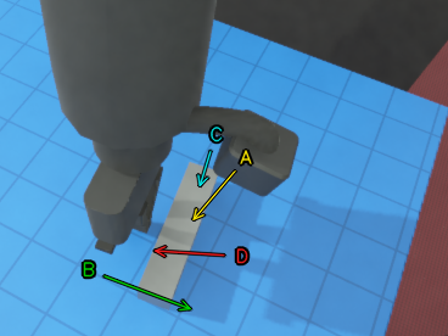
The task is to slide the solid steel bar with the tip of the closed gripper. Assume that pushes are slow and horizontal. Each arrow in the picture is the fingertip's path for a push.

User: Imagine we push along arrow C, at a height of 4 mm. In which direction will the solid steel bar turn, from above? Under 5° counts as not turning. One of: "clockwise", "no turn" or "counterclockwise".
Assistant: no turn
